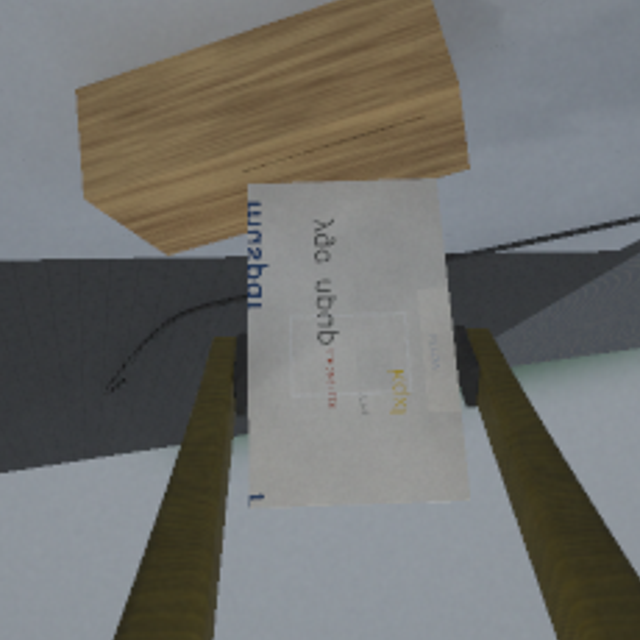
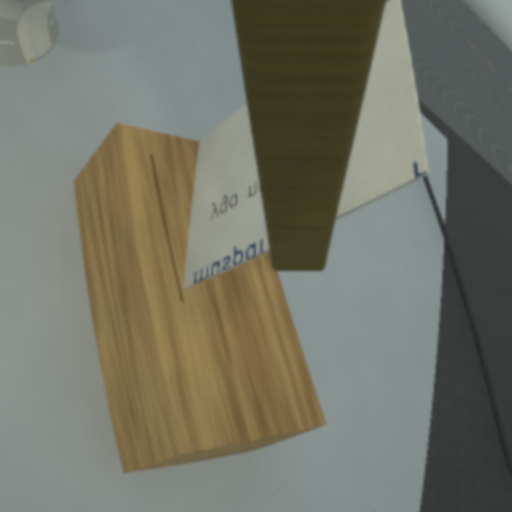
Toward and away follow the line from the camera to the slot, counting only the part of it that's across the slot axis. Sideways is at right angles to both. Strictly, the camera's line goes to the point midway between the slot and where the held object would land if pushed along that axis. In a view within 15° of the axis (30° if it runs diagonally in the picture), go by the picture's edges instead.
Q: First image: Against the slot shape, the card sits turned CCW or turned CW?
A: CW
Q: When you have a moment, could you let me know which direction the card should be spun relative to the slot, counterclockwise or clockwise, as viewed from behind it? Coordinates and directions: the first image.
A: Counterclockwise
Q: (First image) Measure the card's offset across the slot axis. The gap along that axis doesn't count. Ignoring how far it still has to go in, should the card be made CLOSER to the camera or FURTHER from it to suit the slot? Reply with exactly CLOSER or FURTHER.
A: CLOSER
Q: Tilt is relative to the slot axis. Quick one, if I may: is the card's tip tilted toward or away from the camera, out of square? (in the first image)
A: Toward
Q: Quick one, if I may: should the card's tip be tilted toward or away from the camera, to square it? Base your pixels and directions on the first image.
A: Away
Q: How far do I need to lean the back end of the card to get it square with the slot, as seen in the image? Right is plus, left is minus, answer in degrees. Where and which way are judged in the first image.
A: 9°
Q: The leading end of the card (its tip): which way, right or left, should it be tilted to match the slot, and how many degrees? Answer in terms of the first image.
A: Left, 9°
